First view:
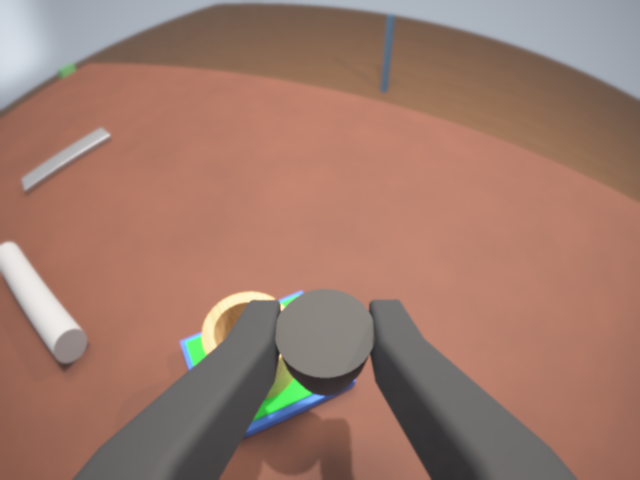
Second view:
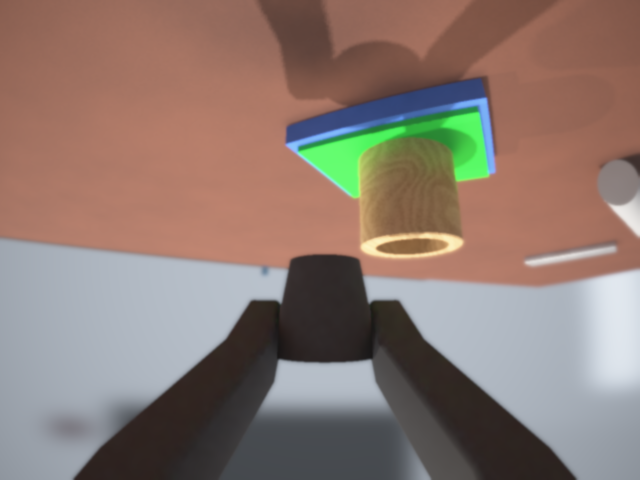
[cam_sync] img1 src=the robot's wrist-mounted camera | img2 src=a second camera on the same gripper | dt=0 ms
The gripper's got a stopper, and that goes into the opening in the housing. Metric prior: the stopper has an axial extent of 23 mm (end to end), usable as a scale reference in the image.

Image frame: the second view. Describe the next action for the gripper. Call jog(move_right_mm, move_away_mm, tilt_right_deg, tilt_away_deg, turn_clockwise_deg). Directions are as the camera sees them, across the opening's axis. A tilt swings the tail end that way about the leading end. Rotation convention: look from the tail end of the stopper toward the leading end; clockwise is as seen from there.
jog(23.4, 18.7, 0, 0, 0)
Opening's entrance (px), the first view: [245, 330]
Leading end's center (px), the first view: [325, 367]
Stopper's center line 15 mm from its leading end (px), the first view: [325, 345]
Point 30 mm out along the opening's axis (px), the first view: [224, 276]
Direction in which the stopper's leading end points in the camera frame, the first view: [0.00, 0.64, 0.76]
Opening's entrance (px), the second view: [412, 247]
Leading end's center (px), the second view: [325, 261]
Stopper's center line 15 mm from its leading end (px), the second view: [325, 323]
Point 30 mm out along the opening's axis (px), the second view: [415, 350]
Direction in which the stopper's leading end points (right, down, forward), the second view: [0.00, -0.98, 0.22]
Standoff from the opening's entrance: 7 mm
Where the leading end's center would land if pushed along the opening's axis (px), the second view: [325, 233]
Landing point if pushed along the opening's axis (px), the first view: [325, 376]
